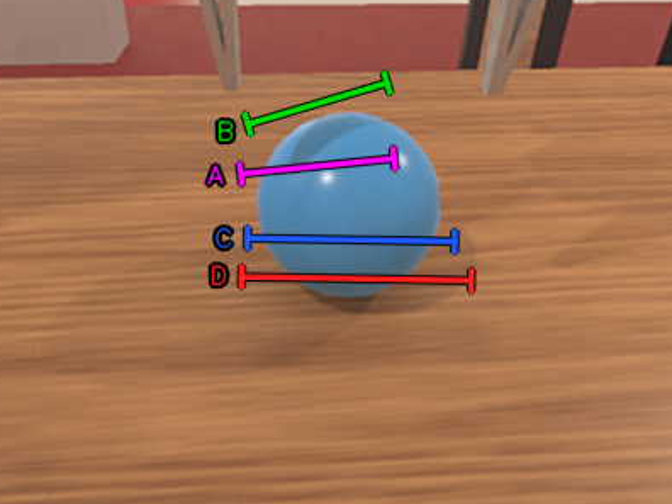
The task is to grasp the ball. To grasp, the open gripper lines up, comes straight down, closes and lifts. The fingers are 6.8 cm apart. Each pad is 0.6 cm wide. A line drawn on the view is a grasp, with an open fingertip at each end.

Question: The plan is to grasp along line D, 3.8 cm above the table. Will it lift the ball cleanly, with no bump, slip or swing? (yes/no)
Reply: no
